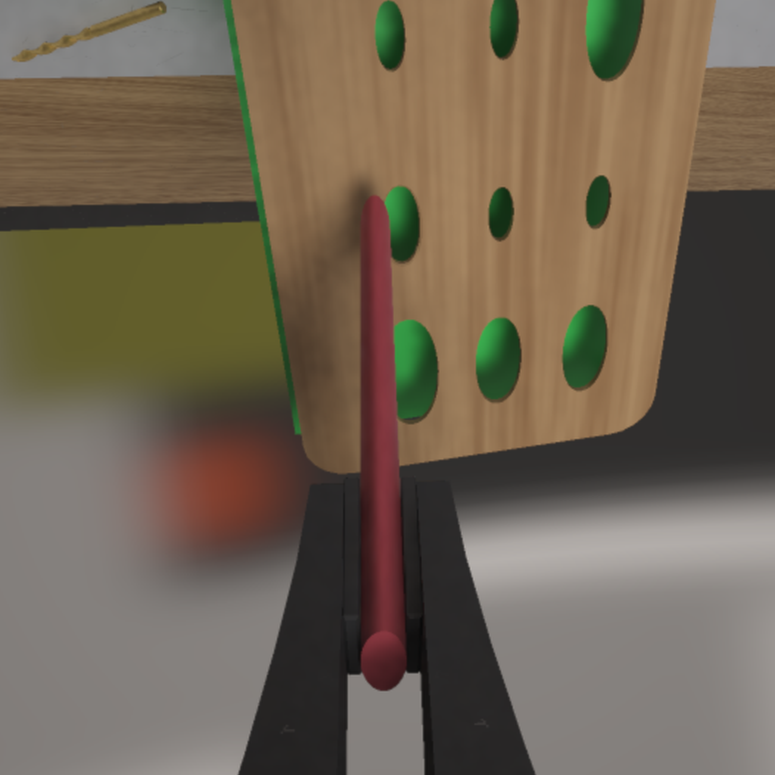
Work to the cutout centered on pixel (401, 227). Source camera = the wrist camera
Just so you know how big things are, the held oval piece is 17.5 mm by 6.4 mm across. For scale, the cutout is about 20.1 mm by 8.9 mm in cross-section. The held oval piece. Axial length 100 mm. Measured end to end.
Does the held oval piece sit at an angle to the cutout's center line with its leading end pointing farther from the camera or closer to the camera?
closer

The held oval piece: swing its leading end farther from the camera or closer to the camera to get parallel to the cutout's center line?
farther

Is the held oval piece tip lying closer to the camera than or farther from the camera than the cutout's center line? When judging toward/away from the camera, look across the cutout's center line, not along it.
closer

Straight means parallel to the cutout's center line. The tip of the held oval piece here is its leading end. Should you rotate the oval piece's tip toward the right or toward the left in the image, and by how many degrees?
Toward the left, 9°

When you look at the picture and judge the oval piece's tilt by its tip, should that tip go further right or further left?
The tip should go further left.

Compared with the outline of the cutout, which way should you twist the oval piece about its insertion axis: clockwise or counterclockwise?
Twist it counterclockwise.

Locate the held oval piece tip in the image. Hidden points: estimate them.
(375, 229)

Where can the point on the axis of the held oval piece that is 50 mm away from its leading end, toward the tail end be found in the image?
(378, 398)

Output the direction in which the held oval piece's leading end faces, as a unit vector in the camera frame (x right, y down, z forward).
[-0.04, -0.73, 0.68]

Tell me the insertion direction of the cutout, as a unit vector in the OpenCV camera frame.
[-0.17, -0.61, 0.77]

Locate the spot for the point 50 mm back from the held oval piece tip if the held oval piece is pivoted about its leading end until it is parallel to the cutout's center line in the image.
(415, 364)

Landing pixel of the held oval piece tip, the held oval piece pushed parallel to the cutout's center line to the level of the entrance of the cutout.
(367, 203)
